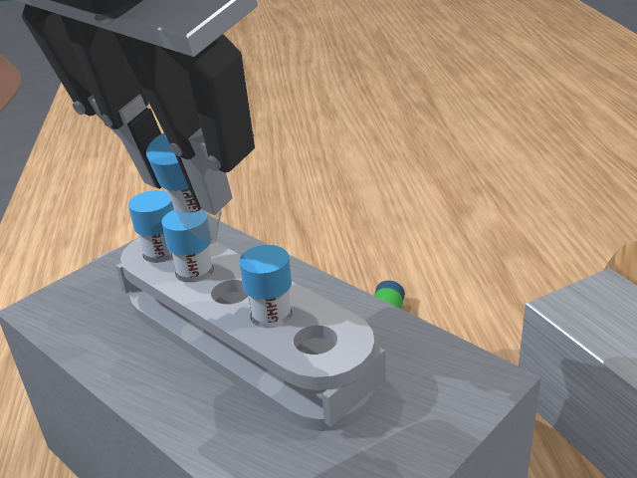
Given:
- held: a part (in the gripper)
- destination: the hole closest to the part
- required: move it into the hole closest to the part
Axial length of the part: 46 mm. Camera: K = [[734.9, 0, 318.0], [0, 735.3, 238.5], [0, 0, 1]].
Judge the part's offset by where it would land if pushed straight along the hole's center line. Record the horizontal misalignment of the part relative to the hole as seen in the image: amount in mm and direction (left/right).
4.2 mm left
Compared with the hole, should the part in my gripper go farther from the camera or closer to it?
It should go farther from the camera.
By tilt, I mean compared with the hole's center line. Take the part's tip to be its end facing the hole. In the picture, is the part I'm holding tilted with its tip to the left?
No
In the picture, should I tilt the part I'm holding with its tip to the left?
Yes
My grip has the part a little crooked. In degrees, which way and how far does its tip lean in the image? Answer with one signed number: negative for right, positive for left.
-9°
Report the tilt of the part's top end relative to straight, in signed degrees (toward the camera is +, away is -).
+12°
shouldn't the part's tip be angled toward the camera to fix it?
yes
